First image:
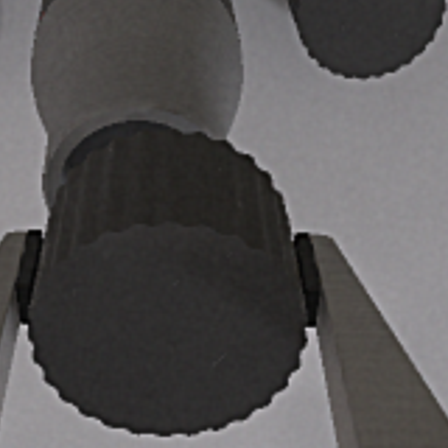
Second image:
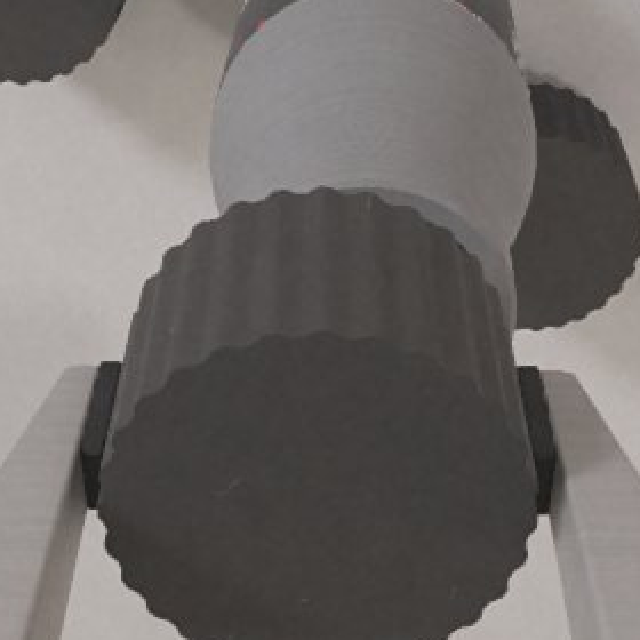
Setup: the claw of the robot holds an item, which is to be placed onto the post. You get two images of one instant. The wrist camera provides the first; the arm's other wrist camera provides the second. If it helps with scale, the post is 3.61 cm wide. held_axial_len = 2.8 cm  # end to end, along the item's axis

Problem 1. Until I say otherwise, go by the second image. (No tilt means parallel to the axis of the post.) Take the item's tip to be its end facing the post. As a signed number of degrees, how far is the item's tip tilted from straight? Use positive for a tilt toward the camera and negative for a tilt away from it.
+2°
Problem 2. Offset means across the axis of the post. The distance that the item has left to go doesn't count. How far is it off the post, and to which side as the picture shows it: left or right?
5 mm to the left
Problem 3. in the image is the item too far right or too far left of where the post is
too far left
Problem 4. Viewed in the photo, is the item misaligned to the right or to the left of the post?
Left
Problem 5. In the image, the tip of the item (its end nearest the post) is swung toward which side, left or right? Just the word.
left
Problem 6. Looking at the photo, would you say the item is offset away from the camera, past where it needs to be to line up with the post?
No
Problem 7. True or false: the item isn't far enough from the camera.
True
